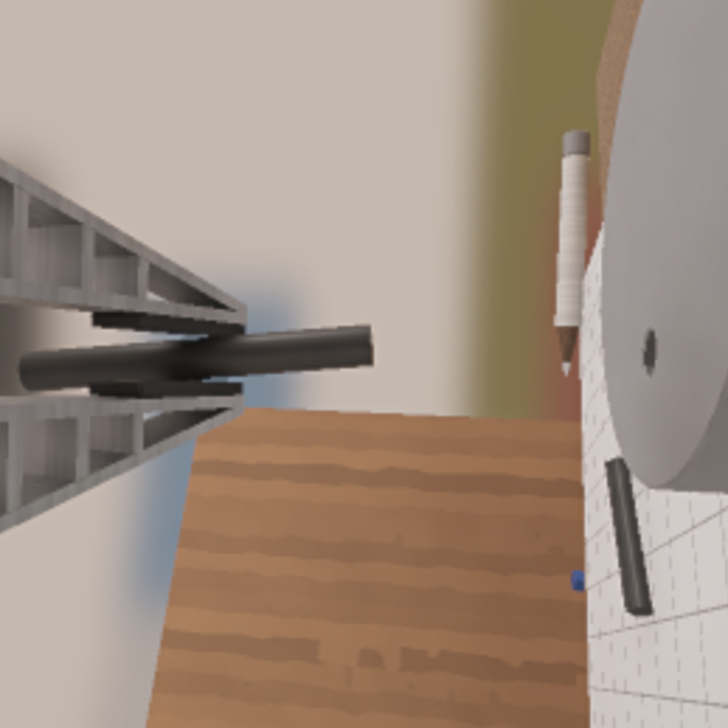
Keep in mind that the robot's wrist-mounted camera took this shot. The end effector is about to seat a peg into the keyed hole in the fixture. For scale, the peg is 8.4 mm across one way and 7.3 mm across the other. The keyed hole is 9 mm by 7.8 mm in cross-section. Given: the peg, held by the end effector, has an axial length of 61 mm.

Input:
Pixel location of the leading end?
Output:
[371, 345]
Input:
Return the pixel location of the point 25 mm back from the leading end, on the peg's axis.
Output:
[228, 356]
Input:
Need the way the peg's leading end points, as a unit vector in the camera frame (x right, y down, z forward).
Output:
[0.99, -0.07, -0.08]
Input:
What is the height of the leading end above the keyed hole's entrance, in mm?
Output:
45
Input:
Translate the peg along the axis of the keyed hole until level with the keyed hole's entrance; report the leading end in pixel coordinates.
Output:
[649, 353]
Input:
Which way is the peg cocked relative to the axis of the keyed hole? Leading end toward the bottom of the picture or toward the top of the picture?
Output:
Up
